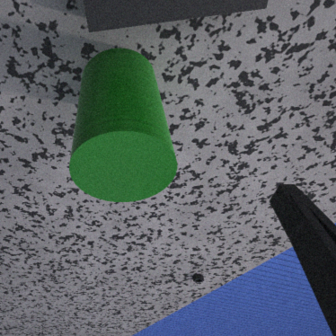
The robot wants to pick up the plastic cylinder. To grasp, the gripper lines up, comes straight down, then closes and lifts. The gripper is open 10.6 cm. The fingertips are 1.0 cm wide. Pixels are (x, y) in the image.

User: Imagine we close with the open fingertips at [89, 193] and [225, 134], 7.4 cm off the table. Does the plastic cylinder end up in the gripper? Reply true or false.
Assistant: false
